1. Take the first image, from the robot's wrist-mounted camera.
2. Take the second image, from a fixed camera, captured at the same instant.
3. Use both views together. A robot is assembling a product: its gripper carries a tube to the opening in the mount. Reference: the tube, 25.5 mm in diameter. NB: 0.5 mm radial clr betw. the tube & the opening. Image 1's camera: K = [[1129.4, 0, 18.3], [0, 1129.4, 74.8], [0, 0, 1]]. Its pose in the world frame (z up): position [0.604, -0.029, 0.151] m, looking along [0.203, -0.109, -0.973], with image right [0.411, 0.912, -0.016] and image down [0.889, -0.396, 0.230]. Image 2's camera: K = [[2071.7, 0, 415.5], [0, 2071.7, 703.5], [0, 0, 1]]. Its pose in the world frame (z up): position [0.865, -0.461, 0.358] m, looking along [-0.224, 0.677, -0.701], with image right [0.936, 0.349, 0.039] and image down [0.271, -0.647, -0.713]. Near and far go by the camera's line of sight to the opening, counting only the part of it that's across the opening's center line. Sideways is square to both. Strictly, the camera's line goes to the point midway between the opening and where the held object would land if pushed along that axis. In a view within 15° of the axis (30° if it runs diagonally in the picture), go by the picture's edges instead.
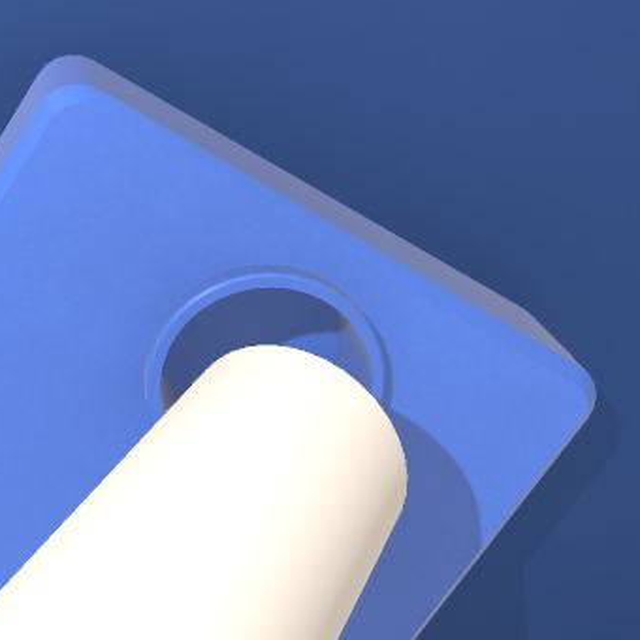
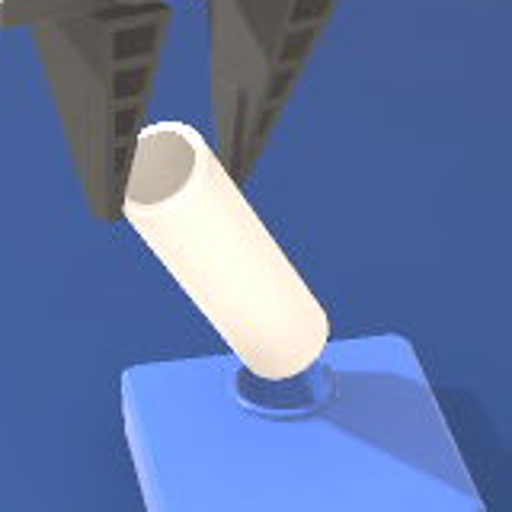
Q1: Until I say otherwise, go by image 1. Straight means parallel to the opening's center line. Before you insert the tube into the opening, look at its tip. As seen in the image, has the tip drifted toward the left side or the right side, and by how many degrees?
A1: The right side, 30.0 degrees
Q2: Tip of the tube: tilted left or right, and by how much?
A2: Right by 30.0°
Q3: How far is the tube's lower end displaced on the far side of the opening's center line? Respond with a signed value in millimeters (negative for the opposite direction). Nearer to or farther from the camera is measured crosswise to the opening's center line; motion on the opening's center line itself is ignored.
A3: 0.2
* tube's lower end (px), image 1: (291, 451)
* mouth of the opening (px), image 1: (265, 385)
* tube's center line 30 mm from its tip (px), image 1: (178, 613)
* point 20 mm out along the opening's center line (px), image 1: (302, 477)
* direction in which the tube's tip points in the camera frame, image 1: [0.54, -0.22, 0.81]
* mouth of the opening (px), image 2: (283, 380)
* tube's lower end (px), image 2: (283, 336)
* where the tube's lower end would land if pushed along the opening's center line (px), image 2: (283, 381)
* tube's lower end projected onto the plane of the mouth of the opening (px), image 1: (266, 387)
